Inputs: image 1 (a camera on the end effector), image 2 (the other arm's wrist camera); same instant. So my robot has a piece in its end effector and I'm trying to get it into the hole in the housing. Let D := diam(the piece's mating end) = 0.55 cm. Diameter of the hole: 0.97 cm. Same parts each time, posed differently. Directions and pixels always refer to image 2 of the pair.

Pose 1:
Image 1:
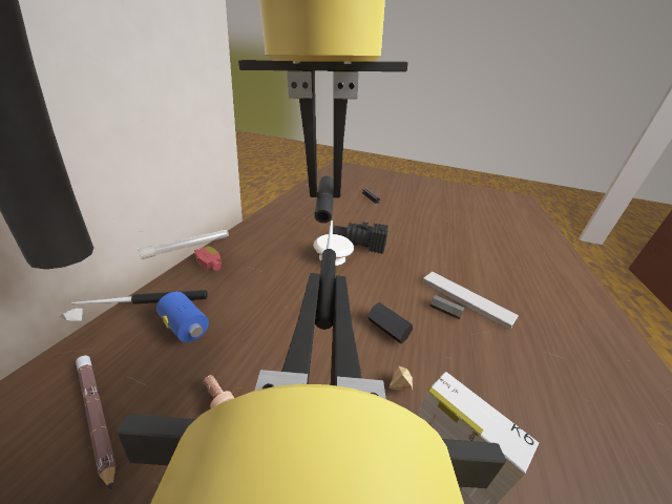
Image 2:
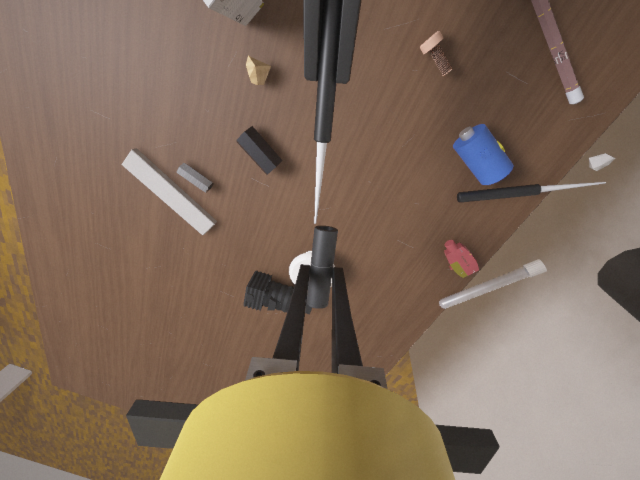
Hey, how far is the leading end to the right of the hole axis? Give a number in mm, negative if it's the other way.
-7.3
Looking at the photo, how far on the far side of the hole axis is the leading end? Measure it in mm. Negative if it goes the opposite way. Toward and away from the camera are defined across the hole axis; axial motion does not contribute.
+2.8
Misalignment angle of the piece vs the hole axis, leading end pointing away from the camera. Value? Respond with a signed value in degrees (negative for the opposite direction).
+12
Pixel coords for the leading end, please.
[315, 223]
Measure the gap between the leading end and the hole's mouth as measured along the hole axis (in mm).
1.8

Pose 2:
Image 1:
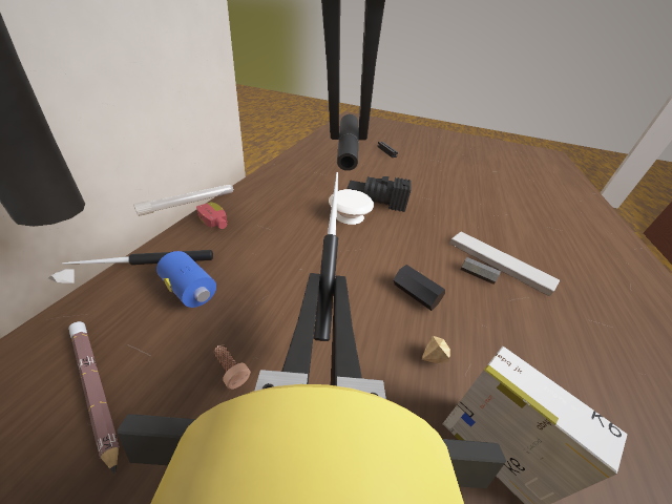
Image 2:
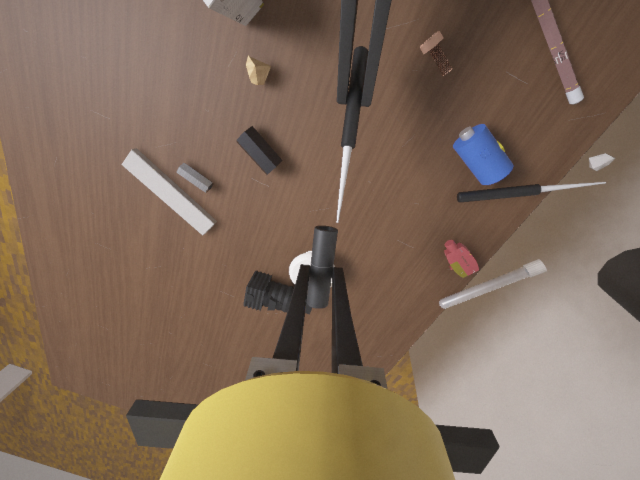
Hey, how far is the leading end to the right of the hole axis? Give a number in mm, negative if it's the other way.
+6.6
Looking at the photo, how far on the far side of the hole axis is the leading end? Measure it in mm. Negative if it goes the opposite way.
+7.3
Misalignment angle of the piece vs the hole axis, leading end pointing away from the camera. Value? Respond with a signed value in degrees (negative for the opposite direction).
-18
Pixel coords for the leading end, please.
[337, 222]
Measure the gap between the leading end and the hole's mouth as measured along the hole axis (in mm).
3.1

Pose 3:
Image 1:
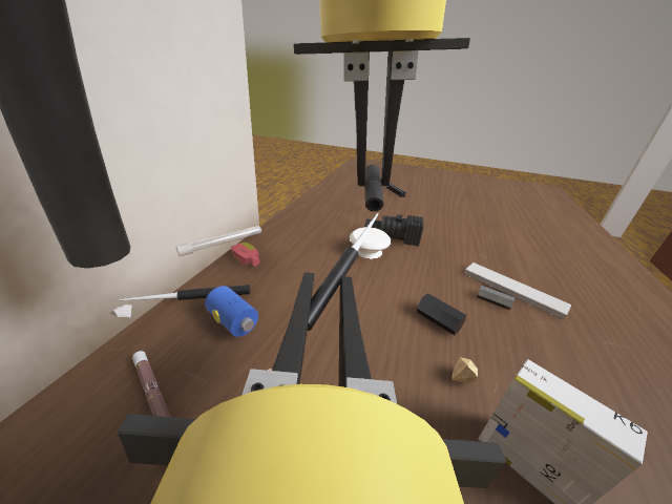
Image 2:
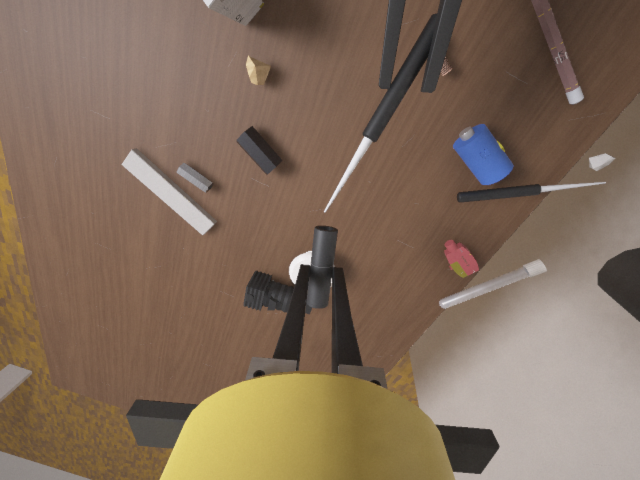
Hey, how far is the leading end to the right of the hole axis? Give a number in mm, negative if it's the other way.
-2.2
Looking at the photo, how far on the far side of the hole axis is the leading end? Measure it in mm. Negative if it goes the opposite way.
+1.7
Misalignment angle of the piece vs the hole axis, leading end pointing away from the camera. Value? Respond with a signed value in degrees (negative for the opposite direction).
+2
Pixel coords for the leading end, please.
[324, 212]
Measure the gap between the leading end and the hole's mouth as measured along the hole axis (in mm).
9.9

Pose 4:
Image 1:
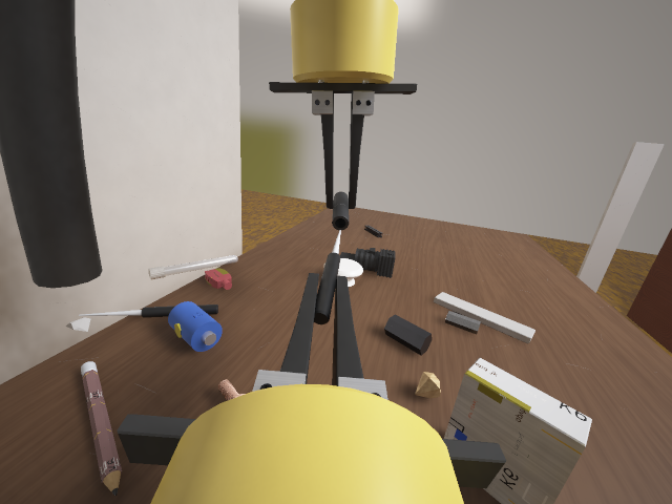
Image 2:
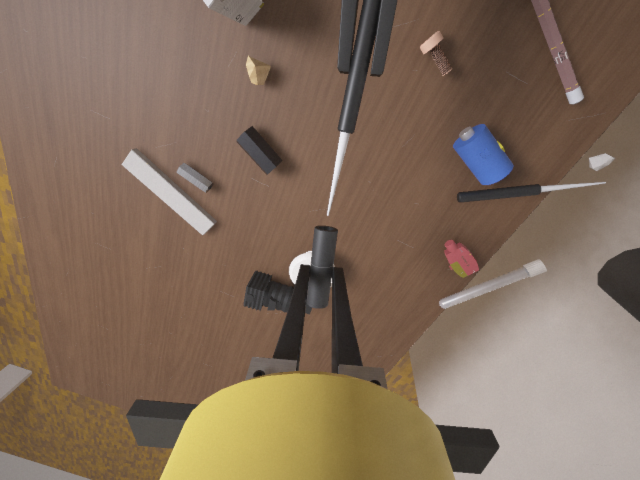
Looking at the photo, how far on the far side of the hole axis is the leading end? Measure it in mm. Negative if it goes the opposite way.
+2.5
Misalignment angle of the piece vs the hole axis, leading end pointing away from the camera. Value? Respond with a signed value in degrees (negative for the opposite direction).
+7
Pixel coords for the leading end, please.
[327, 215]
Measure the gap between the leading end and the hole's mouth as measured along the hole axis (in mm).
7.9

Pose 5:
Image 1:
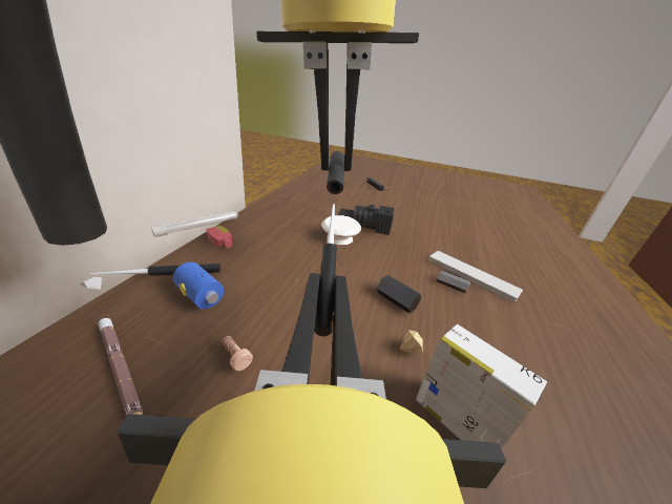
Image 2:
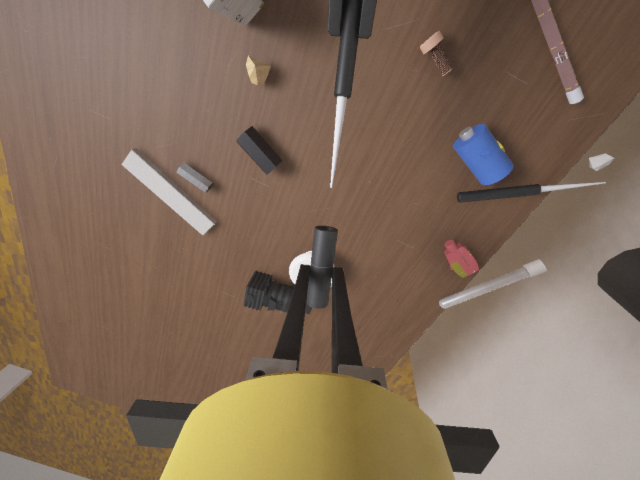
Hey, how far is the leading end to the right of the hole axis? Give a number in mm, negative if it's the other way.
0.0
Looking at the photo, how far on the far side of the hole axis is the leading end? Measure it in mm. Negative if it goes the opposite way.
0.0
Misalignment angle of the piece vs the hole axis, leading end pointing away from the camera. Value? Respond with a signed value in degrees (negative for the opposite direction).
0
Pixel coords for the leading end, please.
[331, 187]
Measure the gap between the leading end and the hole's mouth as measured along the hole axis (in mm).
25.6
